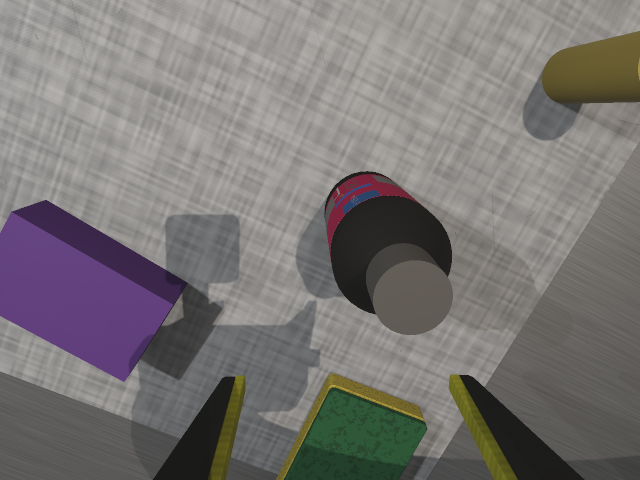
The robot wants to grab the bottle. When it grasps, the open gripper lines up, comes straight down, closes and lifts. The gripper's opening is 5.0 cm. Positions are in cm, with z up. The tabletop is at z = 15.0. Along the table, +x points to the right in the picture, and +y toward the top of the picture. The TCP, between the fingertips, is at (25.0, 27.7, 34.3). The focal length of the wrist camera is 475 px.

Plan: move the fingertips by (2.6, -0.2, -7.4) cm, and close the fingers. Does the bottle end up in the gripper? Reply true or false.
true

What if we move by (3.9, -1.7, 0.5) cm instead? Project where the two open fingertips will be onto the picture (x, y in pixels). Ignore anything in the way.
(403, 455) and (604, 453)

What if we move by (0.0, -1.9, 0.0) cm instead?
(248, 449) and (443, 447)
